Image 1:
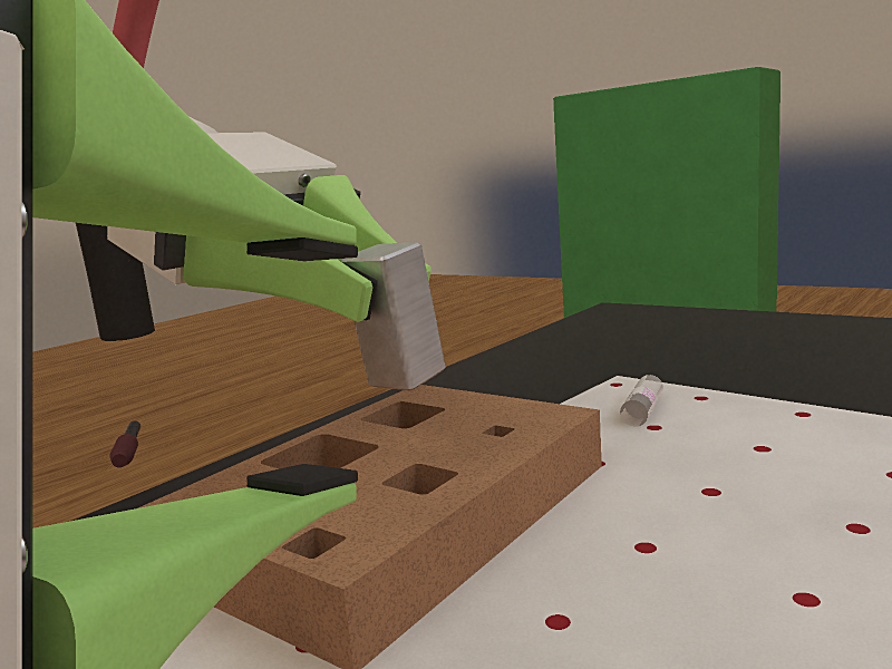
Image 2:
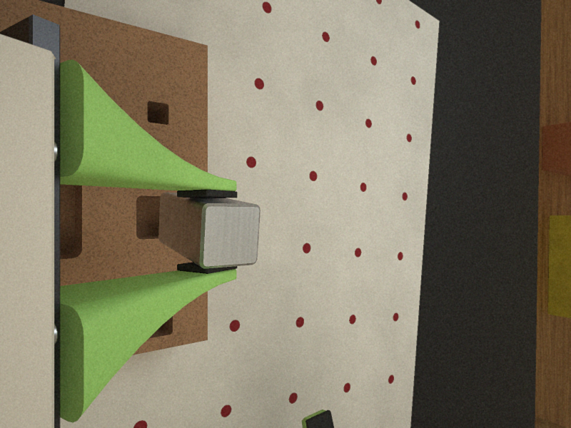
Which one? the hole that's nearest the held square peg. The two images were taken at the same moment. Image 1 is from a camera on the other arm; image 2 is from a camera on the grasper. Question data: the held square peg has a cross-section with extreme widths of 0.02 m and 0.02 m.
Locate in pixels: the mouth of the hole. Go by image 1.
(420, 478)
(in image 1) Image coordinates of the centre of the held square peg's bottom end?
(407, 377)
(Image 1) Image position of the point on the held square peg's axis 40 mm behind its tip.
(383, 263)
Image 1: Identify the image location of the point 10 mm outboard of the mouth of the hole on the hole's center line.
(417, 451)
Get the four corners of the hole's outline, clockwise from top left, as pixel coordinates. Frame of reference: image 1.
(379, 484), (416, 462), (461, 472), (424, 495)
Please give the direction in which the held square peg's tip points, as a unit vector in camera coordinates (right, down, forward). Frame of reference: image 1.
[0.18, 0.94, 0.29]
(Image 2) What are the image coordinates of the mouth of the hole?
(158, 217)
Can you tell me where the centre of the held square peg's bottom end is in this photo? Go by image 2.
(183, 217)
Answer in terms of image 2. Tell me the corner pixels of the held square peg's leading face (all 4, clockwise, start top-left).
(161, 194), (206, 195), (203, 239), (160, 240)
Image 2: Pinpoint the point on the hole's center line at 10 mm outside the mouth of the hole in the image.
(165, 217)
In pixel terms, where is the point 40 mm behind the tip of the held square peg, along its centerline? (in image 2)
(226, 233)
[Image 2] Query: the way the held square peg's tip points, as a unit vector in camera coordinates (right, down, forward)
[-0.55, -0.12, 0.82]
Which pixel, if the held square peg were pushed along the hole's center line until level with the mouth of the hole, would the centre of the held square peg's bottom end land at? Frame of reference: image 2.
(155, 217)
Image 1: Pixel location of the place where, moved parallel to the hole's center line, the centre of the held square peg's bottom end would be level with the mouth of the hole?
(417, 477)
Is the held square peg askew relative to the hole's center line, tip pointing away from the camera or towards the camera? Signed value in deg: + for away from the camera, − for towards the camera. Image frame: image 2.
1.7
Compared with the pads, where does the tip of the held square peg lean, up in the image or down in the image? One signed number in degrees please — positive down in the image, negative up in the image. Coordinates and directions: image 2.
-7.0
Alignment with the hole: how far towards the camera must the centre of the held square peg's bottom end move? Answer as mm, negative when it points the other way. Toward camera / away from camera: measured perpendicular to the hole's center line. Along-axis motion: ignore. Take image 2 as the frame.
-1.5
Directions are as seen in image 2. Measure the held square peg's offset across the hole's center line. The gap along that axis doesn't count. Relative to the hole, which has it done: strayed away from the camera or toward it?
toward
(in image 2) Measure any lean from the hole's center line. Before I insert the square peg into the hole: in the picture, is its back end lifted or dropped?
Dropped
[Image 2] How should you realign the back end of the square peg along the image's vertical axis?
Tilt it up
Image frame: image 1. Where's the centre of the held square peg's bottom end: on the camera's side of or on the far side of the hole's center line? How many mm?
Far side, 1.1 mm
